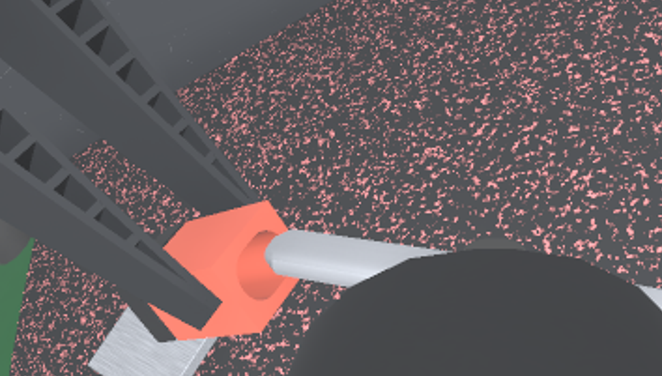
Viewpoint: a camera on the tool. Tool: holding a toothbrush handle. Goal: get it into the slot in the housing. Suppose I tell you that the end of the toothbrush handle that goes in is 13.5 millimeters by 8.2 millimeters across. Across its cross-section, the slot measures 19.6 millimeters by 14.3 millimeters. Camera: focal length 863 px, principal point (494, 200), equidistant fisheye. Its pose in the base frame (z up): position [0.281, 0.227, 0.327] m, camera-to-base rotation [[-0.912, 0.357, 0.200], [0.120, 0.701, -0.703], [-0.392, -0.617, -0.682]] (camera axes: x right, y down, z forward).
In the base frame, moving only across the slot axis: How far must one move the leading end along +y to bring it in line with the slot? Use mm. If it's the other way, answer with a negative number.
4.4
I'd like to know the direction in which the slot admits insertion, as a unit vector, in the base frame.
[0.92, -0.36, -0.15]
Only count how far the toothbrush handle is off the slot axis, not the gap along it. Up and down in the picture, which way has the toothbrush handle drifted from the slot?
Up
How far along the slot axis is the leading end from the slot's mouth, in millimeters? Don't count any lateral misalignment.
1.1 mm
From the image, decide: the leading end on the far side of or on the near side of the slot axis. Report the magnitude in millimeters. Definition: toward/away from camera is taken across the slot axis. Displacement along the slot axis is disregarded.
Far side, 3.2 mm
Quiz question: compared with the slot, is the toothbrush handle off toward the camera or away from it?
Away from it
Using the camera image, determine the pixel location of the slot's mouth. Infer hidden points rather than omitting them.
(263, 265)
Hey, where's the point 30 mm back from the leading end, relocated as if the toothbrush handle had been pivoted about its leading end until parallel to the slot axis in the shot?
(358, 232)
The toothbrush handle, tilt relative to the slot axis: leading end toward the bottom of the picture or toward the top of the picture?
Up
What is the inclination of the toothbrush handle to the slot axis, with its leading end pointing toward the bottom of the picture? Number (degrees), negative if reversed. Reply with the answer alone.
-17
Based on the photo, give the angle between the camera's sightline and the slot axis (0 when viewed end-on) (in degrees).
42°
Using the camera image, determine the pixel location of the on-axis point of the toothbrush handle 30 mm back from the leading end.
(376, 266)
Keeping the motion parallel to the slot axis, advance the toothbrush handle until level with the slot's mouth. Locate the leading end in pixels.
(270, 250)
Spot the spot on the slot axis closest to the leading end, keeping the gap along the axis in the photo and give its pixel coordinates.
(266, 264)
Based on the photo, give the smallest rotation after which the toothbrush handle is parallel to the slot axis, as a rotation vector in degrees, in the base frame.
[8, 19, 4]
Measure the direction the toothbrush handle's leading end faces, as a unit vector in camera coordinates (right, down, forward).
[-0.94, -0.11, 0.33]
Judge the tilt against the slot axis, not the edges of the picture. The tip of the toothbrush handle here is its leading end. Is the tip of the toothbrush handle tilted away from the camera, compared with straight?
No
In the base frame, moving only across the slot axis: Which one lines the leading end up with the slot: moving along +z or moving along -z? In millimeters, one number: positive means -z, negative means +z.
0.0
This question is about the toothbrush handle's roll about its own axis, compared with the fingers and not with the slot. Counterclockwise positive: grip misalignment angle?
+20°
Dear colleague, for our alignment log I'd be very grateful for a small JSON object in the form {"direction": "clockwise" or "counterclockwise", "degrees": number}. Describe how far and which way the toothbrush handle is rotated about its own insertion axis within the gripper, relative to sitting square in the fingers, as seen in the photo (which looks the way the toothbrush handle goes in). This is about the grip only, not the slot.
{"direction": "counterclockwise", "degrees": 20}
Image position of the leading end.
(273, 249)
